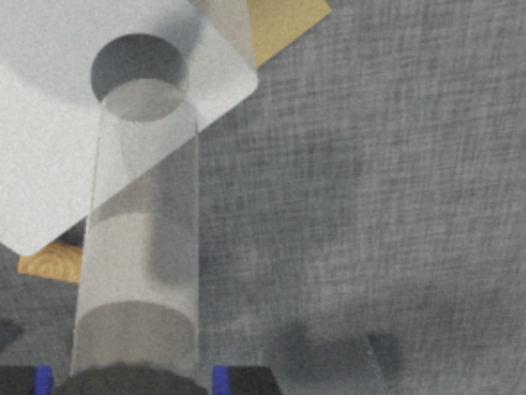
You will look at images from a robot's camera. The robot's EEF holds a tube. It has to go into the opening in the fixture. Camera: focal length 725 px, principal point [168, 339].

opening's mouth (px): [140, 80]
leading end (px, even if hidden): [148, 117]
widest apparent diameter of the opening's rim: 100 px
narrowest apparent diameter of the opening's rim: 89 px
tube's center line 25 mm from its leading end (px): [143, 210]
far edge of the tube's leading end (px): [147, 151]
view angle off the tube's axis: 40°
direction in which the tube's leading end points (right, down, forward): [0.02, -0.84, 0.54]
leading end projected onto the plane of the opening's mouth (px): [149, 81]
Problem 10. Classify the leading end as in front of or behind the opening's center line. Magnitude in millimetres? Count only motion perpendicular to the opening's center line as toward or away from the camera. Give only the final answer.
0 mm
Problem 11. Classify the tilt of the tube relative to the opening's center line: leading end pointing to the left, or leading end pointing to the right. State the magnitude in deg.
1° right
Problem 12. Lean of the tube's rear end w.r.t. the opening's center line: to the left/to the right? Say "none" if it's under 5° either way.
none
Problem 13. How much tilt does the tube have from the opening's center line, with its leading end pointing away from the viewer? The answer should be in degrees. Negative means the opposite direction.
-5
